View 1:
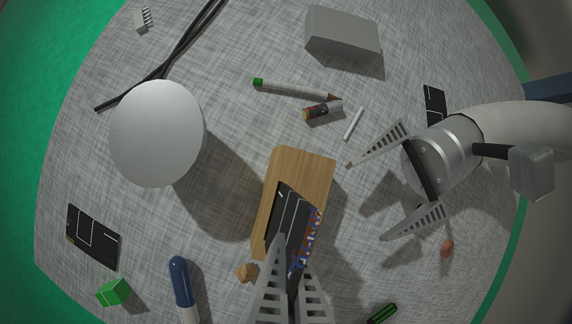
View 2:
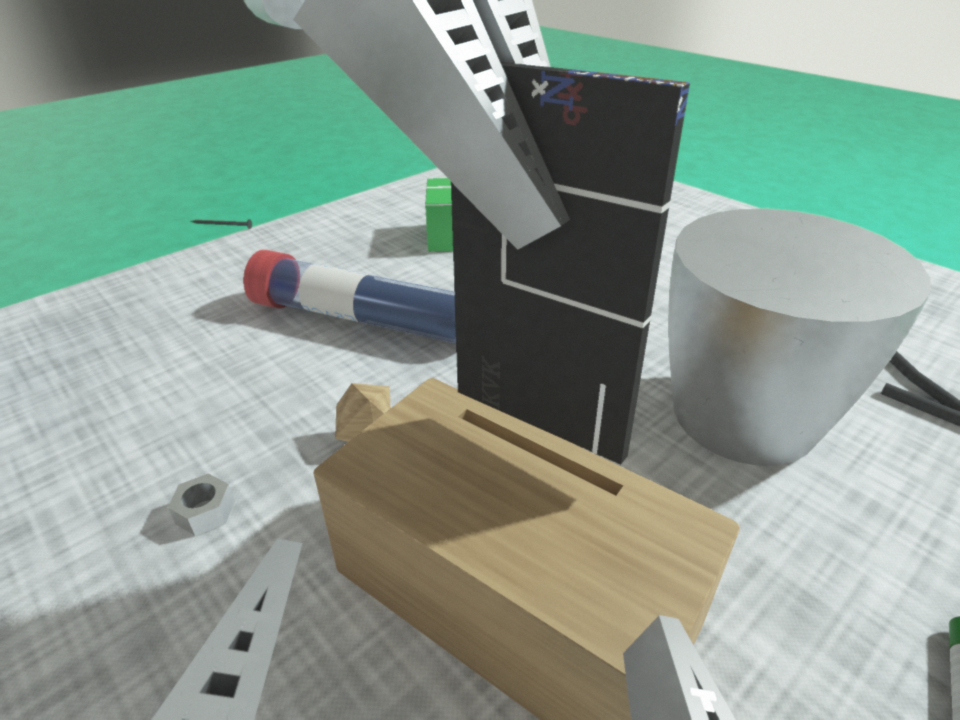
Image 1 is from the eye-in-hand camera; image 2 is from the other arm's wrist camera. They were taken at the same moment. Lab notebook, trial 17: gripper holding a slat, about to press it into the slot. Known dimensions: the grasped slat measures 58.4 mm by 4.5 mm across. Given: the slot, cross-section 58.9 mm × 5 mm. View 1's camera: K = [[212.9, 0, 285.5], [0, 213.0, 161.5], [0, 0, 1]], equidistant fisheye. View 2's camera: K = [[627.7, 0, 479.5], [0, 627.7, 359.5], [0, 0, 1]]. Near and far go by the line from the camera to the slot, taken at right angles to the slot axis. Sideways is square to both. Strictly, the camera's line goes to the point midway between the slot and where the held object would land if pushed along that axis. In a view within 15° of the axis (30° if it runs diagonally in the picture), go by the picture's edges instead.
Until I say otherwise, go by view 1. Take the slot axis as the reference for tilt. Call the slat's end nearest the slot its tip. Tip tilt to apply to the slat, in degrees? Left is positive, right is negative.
+3°
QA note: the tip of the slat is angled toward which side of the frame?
Right
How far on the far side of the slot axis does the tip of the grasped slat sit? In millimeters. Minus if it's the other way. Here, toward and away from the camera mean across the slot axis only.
0.1
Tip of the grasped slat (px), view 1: (275, 215)
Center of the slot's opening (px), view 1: (273, 212)
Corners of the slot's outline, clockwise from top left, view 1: (278, 180), (283, 182), (268, 241), (263, 240)
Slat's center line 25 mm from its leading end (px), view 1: (278, 223)
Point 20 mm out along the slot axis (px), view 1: (276, 217)
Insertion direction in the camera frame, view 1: [-0.20, 0.00, 0.98]
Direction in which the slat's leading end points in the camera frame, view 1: [-0.15, -0.02, 0.99]
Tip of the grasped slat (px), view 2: (536, 422)
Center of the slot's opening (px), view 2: (535, 449)
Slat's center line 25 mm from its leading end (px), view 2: (540, 354)
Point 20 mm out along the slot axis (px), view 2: (538, 401)
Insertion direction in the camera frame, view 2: [0.01, 0.80, 0.61]
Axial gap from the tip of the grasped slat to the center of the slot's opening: 11.5 mm
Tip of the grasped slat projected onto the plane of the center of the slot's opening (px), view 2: (535, 449)
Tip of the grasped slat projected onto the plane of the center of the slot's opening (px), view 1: (273, 212)
